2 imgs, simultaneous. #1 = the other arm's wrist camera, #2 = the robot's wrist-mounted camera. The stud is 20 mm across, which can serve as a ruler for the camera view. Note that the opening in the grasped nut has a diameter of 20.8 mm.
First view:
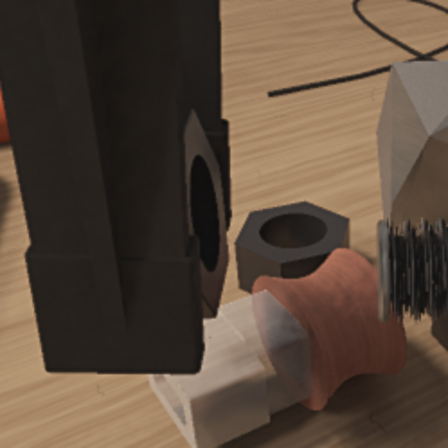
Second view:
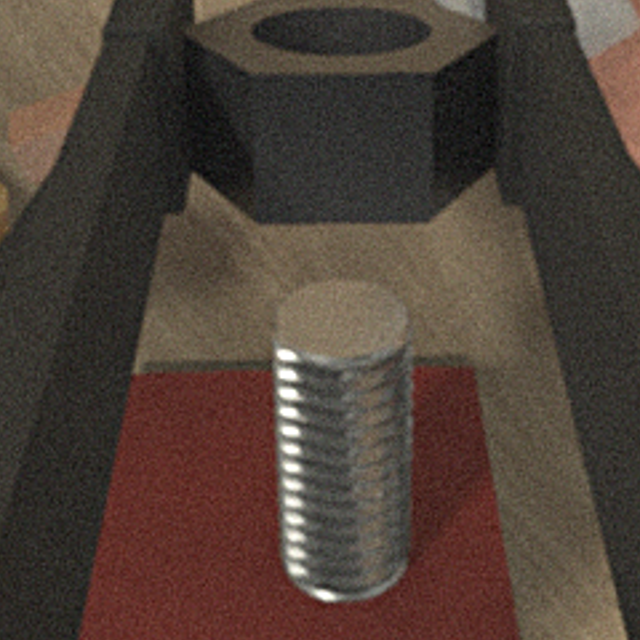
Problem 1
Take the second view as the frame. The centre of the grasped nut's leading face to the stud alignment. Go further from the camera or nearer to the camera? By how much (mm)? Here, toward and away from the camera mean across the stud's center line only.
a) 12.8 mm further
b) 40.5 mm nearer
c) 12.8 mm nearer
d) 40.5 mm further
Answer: a

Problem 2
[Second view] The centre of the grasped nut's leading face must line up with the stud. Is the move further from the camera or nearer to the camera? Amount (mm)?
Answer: 12.8 mm further

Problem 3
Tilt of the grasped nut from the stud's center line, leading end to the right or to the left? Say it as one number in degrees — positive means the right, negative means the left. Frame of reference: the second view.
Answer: -1

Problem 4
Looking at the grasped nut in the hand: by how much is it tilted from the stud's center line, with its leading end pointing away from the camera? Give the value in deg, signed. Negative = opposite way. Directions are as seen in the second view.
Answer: -6

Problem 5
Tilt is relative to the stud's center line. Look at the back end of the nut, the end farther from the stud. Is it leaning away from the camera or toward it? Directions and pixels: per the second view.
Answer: Away

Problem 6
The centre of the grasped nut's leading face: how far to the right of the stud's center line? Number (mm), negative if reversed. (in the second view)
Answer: 0.3

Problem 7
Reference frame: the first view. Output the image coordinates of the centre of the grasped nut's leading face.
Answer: [205, 213]

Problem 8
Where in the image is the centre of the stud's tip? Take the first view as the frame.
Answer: [378, 271]

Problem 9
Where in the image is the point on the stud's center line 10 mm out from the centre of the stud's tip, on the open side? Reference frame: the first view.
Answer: [324, 272]

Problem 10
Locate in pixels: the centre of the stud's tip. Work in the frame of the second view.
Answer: [341, 316]

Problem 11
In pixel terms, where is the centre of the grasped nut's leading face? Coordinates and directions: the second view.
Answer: [342, 167]

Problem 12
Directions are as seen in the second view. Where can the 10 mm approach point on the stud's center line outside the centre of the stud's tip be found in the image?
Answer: [341, 254]

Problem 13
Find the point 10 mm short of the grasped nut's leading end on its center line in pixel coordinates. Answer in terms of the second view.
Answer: [341, 87]

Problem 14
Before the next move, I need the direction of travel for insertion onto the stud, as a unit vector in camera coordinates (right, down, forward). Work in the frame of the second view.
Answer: [0.00, 0.92, 0.40]

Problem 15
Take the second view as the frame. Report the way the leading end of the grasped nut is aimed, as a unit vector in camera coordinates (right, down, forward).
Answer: [0.00, 0.95, 0.30]

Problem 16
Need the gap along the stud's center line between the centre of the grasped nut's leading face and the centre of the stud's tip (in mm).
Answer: 30.3

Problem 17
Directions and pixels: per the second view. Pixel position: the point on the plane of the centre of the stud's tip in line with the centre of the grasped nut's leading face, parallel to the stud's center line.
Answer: [344, 375]

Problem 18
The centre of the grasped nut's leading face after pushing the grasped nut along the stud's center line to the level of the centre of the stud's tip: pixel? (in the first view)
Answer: [378, 210]
